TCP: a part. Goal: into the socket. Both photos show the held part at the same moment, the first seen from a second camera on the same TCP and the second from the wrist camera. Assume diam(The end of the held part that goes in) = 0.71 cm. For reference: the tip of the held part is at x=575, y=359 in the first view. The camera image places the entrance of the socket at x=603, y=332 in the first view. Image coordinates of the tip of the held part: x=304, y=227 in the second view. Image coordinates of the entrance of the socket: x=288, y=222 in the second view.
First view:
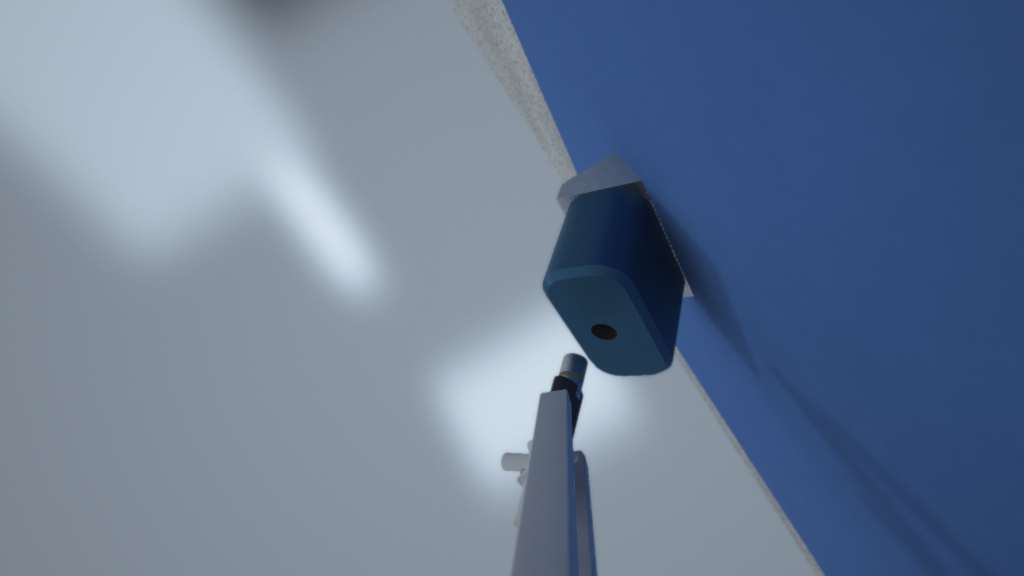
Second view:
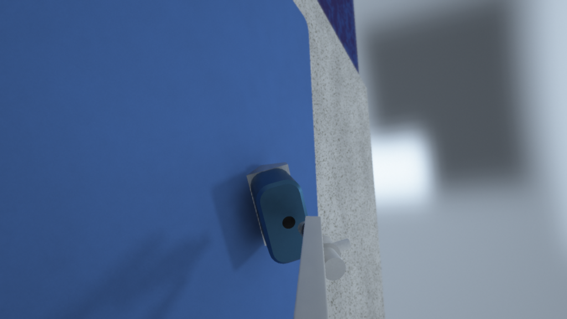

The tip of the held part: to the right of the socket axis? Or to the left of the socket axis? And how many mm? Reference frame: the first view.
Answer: 6 mm left

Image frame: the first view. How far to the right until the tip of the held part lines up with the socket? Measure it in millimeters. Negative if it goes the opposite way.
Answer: 6

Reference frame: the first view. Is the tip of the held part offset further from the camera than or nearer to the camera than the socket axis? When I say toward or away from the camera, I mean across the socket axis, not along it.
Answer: Further

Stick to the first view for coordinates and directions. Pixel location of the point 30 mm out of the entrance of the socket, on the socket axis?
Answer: x=580, y=425

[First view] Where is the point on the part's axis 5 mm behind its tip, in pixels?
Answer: x=571, y=375

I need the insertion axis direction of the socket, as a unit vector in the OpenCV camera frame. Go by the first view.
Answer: [0.28, -0.75, 0.60]

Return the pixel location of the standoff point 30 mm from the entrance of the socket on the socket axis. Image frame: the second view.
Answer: x=302, y=245

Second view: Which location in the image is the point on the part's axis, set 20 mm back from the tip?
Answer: x=314, y=242

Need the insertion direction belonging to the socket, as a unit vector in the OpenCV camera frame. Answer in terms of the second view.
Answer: [-0.21, -0.18, 0.96]

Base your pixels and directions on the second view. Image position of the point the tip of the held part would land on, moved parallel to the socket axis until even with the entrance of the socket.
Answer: x=299, y=220

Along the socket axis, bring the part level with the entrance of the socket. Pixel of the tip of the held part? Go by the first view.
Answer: x=583, y=331
